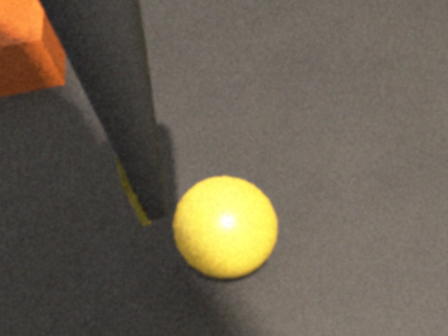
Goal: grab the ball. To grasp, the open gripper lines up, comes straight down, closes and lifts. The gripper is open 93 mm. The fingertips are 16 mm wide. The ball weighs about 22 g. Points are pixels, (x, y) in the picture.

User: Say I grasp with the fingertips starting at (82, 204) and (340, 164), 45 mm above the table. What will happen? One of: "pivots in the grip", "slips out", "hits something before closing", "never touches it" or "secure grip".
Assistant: never touches it
